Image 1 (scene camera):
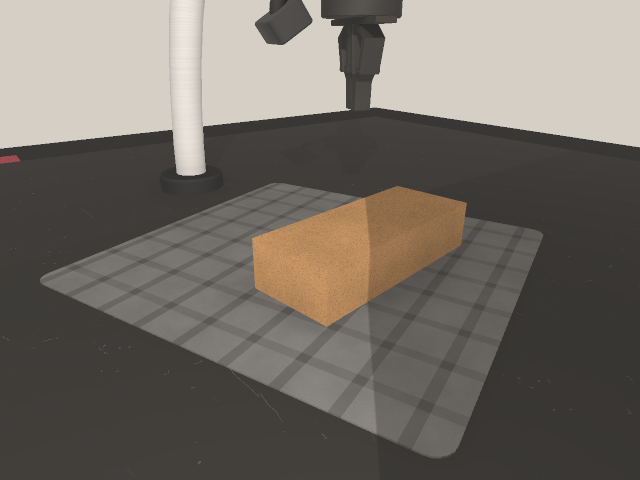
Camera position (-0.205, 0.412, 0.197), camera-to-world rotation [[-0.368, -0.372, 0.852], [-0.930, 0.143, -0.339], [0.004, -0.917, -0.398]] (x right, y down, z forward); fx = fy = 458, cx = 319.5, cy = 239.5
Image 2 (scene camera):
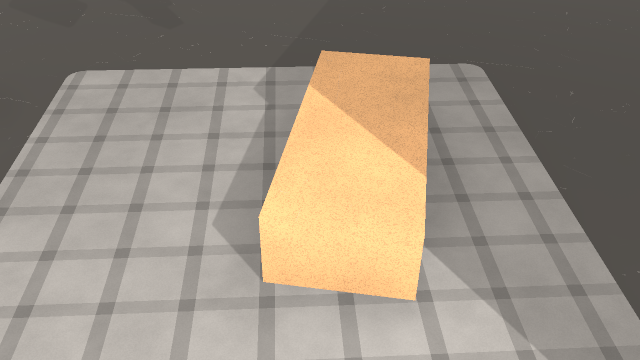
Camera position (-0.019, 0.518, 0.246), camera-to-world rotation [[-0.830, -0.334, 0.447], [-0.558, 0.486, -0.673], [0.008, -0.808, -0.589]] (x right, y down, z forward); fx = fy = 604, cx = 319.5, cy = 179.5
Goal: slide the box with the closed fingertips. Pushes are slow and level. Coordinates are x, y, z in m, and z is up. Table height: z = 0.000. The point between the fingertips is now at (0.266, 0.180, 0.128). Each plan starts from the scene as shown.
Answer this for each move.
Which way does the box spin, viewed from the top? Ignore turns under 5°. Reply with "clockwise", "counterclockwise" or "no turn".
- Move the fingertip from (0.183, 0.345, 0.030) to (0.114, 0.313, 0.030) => counterclockwise
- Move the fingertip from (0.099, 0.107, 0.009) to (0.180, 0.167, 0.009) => counterclockwise
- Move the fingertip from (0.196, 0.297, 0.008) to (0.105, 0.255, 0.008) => counterclockwise
